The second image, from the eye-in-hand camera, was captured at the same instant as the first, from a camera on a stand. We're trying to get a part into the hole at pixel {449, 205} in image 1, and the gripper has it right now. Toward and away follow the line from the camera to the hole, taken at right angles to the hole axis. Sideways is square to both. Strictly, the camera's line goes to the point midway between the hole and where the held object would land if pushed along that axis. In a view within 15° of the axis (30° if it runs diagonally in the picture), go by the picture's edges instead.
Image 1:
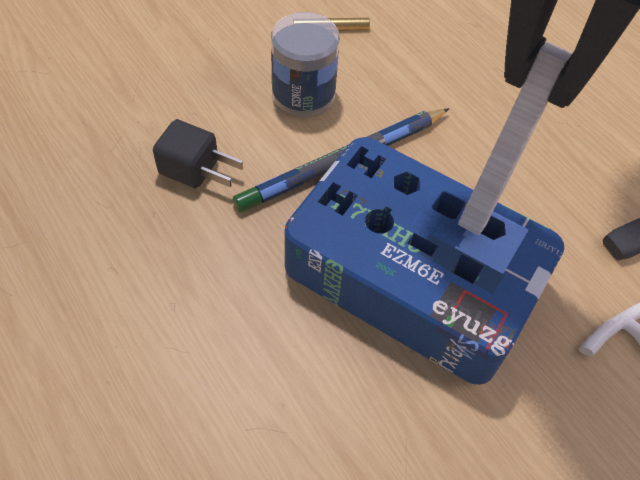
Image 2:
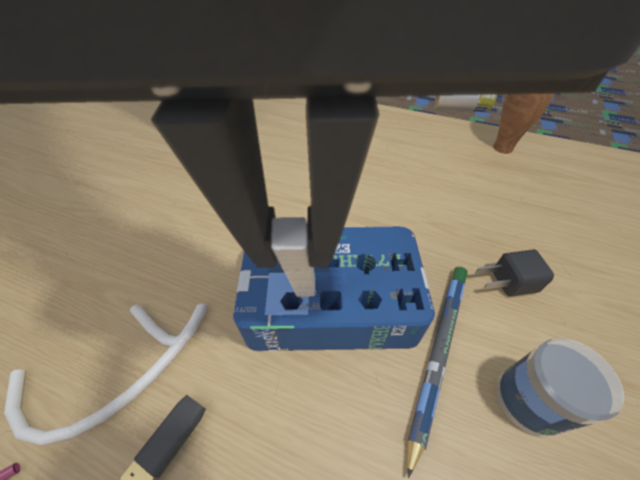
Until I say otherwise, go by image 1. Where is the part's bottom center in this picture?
(472, 224)
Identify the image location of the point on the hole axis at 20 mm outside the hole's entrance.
(457, 180)
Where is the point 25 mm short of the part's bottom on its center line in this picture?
(492, 182)
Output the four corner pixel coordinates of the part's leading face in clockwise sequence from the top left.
(465, 213), (486, 224), (478, 235), (457, 224)
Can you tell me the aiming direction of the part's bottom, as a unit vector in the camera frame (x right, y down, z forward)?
[-0.23, 0.73, 0.64]
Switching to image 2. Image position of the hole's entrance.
(330, 300)
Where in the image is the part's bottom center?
(305, 286)
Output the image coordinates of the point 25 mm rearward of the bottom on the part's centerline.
(302, 277)
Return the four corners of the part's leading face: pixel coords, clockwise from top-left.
(296, 277), (315, 277), (315, 296), (296, 296)
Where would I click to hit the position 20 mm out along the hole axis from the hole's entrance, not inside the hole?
(331, 282)
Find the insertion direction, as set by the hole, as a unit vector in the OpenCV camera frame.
[0.01, 0.63, 0.78]
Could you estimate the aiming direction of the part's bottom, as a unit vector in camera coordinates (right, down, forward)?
[0.02, 0.33, 0.95]
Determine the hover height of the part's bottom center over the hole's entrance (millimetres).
4.4
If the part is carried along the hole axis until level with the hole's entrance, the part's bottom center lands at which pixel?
(306, 290)
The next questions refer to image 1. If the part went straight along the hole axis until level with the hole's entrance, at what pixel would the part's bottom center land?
(470, 229)
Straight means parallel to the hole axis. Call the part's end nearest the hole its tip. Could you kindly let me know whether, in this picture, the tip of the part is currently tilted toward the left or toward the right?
The tip is tilted toward the left.
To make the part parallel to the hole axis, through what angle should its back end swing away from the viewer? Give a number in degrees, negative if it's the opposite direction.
-19.5
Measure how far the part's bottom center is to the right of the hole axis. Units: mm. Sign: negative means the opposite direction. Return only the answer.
13.1
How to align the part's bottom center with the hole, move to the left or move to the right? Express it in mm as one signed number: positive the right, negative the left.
-13.1
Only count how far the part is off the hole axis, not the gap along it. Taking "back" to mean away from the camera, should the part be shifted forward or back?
back
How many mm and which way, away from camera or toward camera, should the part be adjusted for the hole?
9.3 mm away from the camera.
